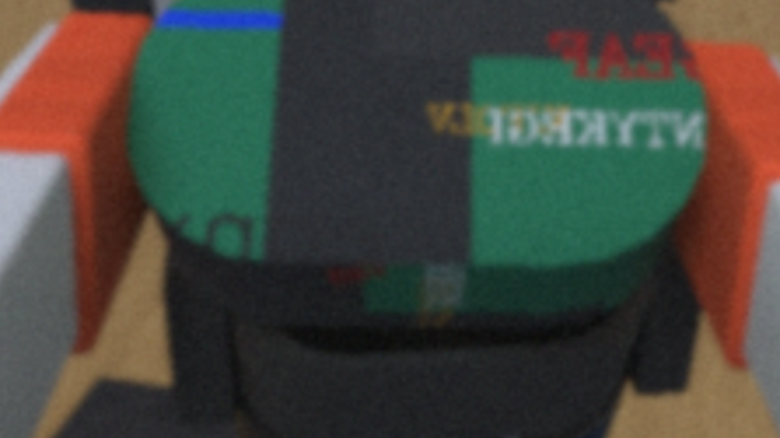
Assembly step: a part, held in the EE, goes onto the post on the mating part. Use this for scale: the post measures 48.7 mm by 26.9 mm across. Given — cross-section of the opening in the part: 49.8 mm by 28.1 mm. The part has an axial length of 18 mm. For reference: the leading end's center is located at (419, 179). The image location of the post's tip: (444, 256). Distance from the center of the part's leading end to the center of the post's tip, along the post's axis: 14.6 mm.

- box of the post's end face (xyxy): [227, 157, 652, 370]
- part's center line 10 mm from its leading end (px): (419, 137)
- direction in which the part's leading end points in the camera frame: [-0.06, 0.48, 0.87]
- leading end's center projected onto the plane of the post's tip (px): (412, 253)
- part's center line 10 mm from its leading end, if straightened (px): (424, 121)
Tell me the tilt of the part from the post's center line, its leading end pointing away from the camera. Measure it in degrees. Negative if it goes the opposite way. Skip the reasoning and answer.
11
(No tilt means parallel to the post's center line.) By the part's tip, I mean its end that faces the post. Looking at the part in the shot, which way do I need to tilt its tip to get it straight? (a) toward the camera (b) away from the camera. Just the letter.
a
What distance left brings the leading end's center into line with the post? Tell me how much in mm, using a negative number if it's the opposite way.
-3.7
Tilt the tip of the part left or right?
Left
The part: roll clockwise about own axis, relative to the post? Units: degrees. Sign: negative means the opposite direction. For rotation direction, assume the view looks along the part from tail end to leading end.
5
